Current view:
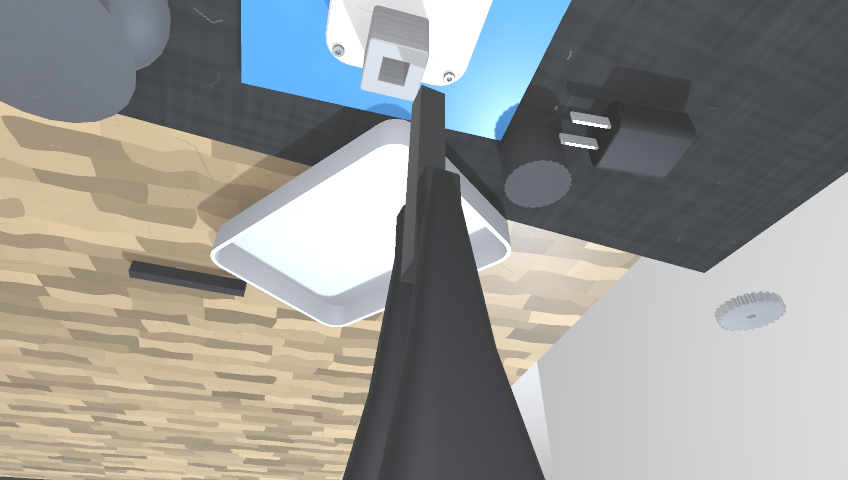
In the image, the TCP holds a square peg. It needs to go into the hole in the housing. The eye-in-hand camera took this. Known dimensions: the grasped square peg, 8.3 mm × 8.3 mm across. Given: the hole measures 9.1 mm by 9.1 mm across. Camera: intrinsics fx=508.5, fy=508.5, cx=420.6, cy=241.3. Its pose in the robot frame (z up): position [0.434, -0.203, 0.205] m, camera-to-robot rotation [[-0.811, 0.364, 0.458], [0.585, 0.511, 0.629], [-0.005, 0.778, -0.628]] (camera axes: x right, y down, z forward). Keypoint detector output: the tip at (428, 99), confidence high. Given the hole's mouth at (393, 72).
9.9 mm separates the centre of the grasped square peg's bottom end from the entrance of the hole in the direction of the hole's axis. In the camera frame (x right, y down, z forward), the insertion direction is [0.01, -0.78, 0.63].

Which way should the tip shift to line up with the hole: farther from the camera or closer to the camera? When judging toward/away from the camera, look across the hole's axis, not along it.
Closer
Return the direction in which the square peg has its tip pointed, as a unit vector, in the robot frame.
[0.01, 0.05, -1.00]
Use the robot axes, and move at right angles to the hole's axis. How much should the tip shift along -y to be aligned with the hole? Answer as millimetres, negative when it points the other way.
9.9
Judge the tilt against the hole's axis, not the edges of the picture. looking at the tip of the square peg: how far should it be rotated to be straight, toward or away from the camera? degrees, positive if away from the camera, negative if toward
-3°
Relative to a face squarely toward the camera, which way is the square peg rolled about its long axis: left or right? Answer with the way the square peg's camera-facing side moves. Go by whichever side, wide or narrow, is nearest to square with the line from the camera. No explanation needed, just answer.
Right
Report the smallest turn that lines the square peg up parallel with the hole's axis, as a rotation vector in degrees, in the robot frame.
[-3, 1, 0]
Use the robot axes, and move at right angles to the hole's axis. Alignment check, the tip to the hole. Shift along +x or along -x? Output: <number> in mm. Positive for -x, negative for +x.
-7.3
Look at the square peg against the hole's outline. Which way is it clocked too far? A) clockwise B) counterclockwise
A
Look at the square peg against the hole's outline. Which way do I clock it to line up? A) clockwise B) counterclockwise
B
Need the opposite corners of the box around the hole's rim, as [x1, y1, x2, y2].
[377, 56, 410, 86]
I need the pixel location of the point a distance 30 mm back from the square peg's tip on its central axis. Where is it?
(426, 157)
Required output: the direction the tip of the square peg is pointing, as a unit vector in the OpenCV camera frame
[0.03, -0.75, 0.66]
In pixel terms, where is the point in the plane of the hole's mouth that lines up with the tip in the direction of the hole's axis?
(428, 81)
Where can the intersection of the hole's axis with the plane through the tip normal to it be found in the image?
(392, 89)
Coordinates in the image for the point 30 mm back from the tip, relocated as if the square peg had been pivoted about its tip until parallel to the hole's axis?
(428, 160)
